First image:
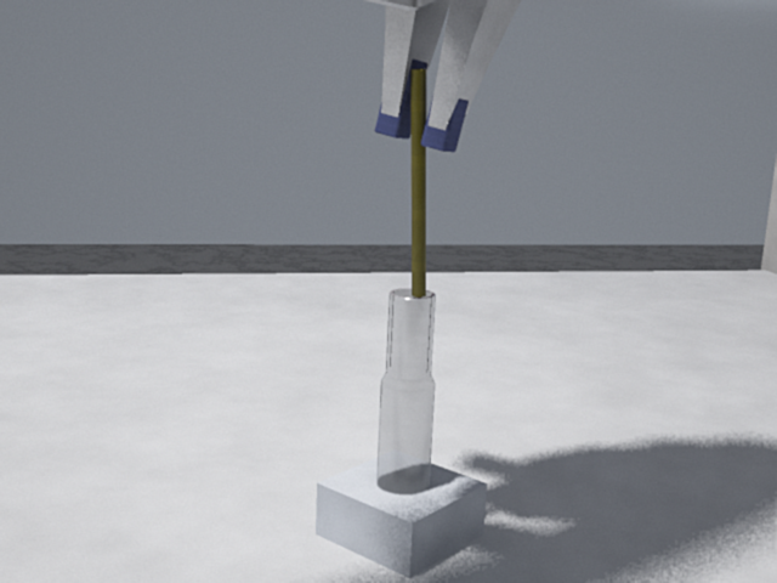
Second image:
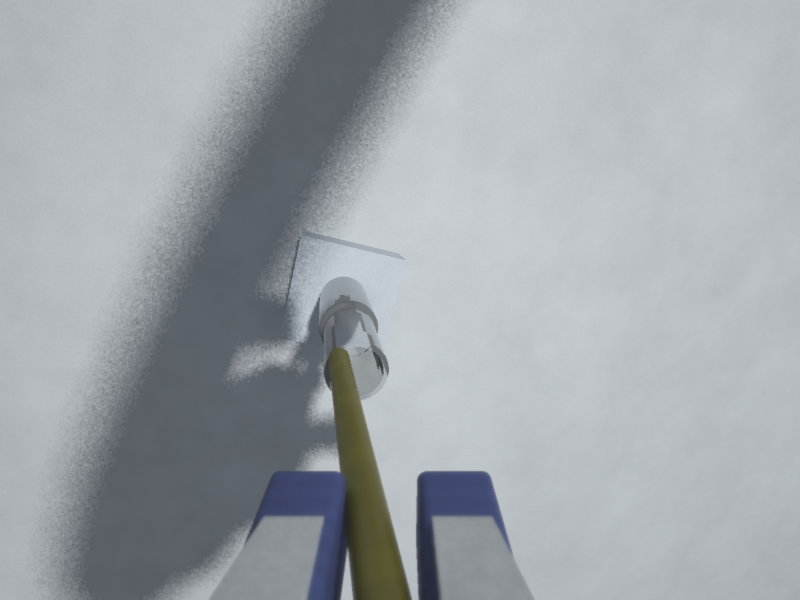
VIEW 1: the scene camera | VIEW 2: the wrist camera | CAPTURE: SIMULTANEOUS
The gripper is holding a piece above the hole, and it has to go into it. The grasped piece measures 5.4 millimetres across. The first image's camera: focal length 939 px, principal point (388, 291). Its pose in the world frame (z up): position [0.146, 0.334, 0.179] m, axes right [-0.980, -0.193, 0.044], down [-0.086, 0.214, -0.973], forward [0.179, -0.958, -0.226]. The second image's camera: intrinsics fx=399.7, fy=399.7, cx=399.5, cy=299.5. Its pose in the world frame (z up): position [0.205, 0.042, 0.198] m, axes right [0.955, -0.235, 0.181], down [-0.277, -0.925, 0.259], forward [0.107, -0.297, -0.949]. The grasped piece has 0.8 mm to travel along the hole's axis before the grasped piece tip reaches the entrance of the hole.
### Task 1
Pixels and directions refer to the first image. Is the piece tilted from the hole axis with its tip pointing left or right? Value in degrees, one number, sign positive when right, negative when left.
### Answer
3
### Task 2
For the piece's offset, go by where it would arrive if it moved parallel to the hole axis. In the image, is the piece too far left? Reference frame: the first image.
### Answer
No
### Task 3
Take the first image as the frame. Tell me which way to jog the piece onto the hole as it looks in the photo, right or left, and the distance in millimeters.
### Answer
Left, 2 millimeters
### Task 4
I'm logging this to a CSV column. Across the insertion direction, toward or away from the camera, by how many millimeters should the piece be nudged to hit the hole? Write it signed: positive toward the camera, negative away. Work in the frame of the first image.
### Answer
-7
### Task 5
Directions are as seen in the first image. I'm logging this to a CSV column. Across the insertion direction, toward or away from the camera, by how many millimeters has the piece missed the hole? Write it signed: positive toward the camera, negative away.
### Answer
7
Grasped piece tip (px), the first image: (418, 295)
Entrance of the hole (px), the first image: (412, 293)
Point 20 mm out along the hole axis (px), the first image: (415, 240)
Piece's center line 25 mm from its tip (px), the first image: (418, 228)
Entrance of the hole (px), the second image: (357, 372)
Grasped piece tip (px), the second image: (338, 357)
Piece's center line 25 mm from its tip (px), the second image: (345, 397)
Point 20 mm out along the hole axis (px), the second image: (364, 411)
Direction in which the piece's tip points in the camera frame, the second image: [-0.21, -0.19, 0.96]
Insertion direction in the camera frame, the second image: [-0.18, -0.26, 0.95]
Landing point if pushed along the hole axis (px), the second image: (338, 356)
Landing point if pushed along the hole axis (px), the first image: (418, 297)
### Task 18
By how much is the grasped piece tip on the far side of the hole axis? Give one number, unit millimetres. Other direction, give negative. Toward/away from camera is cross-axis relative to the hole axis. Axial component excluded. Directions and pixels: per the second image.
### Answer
-6
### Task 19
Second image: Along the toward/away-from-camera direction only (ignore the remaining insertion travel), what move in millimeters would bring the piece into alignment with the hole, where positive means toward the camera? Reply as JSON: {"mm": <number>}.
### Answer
{"mm": -6}
